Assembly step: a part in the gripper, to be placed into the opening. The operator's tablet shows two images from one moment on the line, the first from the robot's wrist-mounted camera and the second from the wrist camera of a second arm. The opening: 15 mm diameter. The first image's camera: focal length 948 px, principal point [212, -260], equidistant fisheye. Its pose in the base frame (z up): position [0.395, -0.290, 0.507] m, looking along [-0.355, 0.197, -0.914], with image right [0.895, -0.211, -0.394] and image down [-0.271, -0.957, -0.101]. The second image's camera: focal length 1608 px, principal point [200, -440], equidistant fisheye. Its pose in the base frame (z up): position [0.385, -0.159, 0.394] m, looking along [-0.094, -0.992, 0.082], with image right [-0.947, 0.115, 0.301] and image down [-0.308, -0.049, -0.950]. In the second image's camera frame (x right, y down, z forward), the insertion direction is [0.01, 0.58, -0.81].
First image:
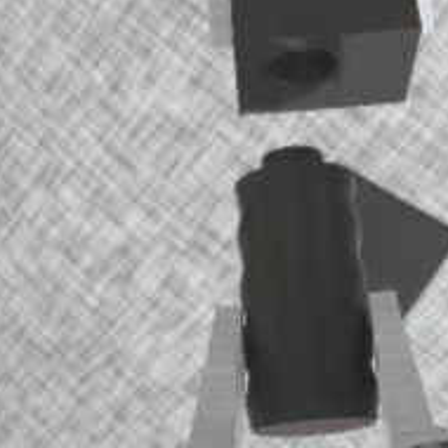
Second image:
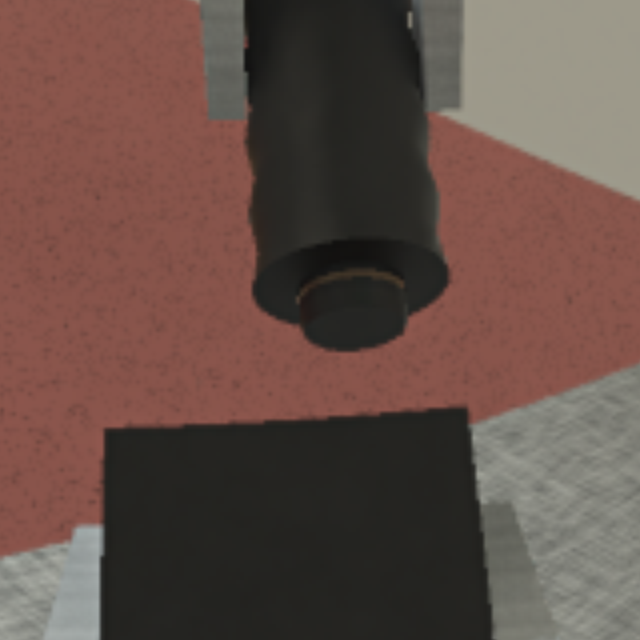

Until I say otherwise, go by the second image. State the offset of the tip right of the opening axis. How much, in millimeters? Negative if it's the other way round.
+3.6

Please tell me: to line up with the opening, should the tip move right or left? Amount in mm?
left, 3.6 mm

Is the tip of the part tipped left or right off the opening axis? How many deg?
right, 0.4 degrees

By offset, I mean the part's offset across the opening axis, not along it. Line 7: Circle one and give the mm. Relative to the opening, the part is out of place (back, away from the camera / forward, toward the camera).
Back, away from the camera, 3.9 mm

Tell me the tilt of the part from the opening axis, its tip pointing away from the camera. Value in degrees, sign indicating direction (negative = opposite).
+0.5

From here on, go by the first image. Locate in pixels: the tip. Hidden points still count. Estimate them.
[292, 157]

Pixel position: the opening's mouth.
[302, 68]

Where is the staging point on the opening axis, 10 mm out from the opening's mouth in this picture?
[306, 109]

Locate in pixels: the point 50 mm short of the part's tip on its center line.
[311, 390]

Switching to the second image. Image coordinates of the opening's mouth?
[334, 461]

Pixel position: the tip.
[355, 329]

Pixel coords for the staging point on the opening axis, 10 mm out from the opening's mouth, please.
[329, 385]

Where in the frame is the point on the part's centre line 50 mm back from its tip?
[326, 16]

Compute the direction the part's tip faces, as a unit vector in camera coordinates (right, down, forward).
[0.02, 0.59, -0.81]

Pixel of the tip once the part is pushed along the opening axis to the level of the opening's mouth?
[366, 470]

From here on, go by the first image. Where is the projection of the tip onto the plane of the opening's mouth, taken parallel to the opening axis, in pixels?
[285, 78]

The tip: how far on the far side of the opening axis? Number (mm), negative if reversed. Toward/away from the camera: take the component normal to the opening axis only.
+3.6

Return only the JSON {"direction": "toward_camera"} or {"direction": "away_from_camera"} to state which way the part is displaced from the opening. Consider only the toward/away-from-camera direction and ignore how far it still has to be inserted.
{"direction": "away_from_camera"}
